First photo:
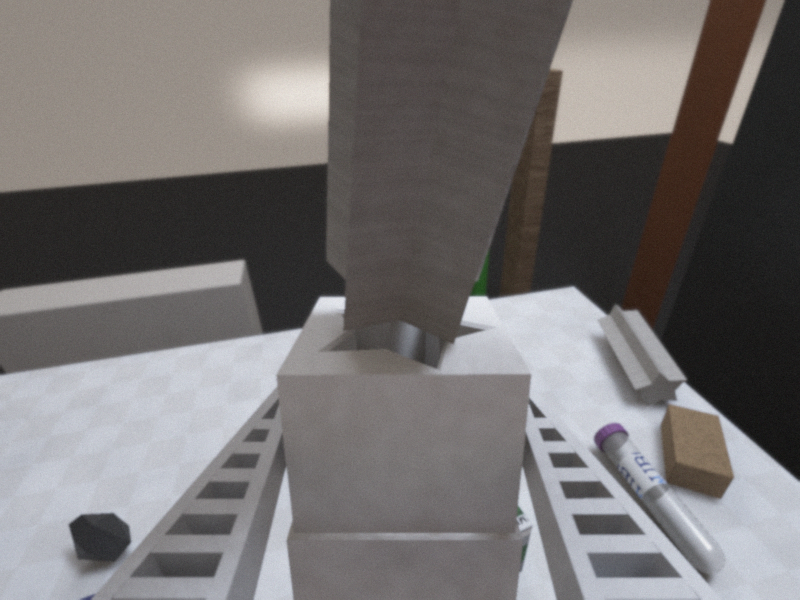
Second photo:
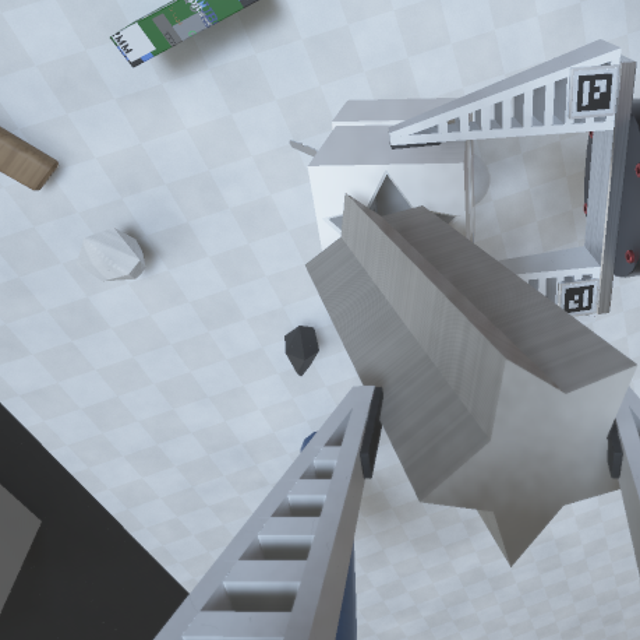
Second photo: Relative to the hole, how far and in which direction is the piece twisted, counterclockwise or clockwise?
It's twisted 17° counterclockwise.
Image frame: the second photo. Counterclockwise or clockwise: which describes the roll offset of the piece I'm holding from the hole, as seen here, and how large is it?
Counterclockwise, 17°.
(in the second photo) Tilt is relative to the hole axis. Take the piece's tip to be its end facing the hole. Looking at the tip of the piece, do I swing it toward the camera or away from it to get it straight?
Toward
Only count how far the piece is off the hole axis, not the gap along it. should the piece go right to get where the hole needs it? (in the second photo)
yes
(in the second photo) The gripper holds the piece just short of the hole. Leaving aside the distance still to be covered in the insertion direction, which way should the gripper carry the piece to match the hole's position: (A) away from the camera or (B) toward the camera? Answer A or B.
B
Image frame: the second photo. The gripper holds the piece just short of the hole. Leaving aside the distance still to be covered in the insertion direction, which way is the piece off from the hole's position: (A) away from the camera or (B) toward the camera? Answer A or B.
A
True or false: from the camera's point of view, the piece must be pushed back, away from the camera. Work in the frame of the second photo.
False
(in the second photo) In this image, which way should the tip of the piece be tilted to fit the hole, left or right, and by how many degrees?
Right, 20 degrees
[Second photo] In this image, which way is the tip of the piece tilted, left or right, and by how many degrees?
Left, 20 degrees
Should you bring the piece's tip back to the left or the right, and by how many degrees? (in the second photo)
The right, 20°
